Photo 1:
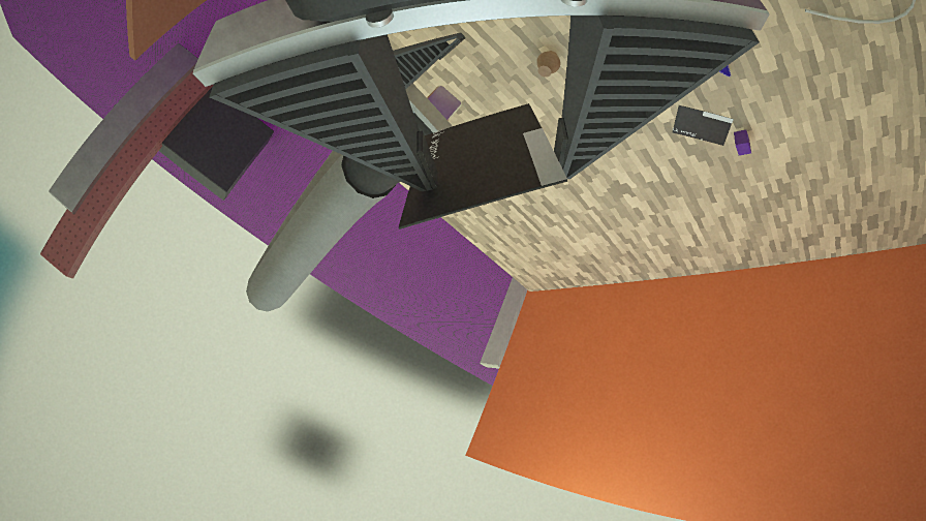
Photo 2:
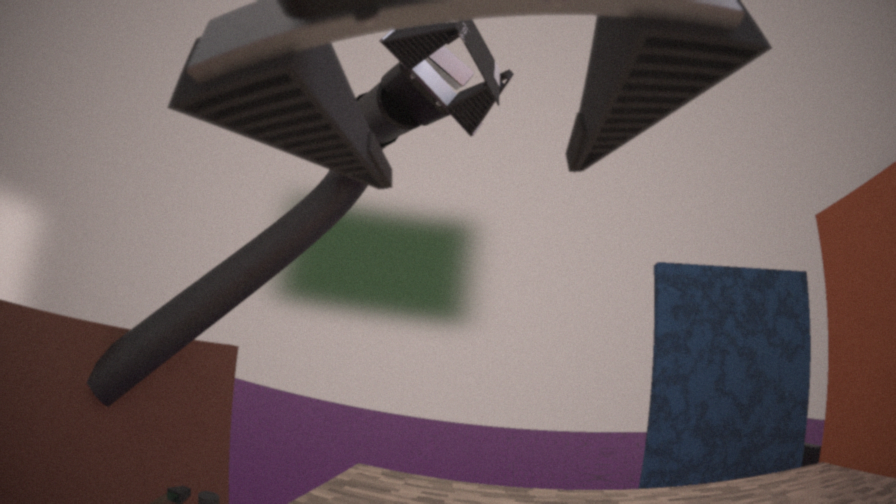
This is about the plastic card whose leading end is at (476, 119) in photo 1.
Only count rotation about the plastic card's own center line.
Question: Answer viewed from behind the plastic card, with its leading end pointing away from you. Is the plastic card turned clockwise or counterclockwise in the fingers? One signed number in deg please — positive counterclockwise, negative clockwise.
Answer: 11.8
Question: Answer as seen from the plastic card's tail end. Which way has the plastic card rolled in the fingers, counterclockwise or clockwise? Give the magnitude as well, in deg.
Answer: Counterclockwise, 11.8 degrees
